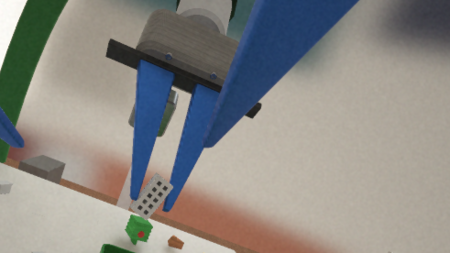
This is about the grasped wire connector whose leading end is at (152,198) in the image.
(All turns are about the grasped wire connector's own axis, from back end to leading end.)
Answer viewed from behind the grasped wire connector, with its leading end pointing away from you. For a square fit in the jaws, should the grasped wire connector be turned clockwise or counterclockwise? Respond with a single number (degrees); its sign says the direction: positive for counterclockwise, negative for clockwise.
-18
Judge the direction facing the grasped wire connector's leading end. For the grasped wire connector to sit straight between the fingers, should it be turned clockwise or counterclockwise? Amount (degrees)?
18 deg counterclockwise
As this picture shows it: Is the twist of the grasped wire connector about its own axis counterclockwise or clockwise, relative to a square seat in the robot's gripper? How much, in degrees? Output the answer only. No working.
18 deg clockwise
